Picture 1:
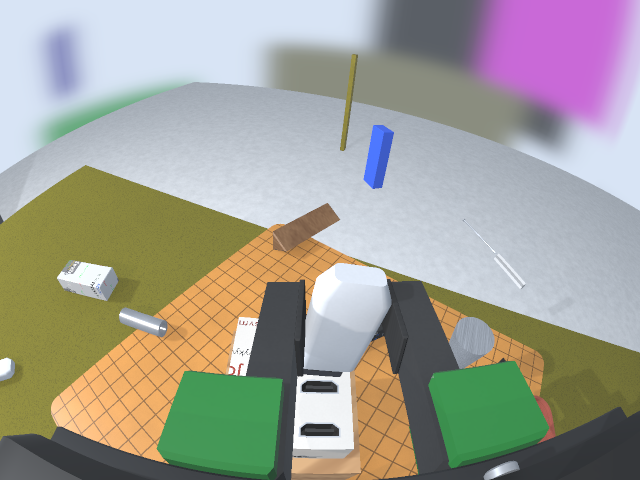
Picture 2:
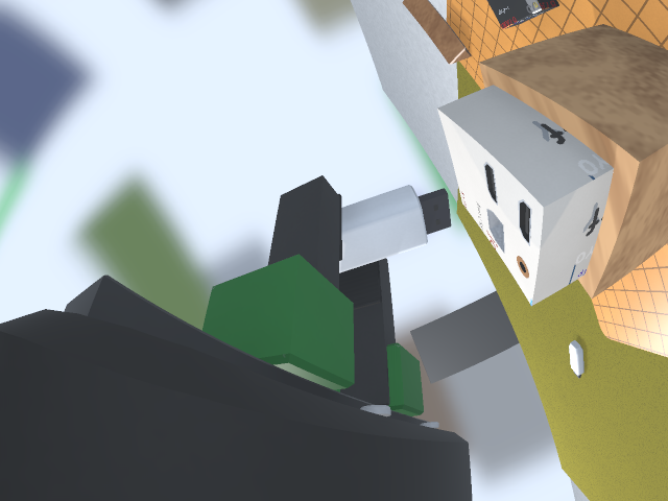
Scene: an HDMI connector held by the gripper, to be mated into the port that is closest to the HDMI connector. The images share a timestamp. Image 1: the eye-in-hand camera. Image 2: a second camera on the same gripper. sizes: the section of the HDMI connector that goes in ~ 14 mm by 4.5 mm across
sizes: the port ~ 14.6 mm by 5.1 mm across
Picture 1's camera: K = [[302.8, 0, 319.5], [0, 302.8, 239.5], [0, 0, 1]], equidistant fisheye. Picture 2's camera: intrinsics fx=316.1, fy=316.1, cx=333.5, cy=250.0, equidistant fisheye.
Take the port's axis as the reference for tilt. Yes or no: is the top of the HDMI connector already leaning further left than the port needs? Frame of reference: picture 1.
no

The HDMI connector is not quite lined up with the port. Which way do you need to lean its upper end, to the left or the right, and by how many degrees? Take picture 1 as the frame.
To the left, 6°

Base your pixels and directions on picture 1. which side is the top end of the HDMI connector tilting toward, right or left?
right

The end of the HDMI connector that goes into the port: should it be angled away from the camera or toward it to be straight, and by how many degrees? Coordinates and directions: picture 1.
Away from the camera, 5°

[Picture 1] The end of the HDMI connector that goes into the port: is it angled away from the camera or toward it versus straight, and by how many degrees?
Toward the camera, 5°

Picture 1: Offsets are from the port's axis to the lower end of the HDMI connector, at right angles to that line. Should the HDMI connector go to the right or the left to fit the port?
It should go to the right.
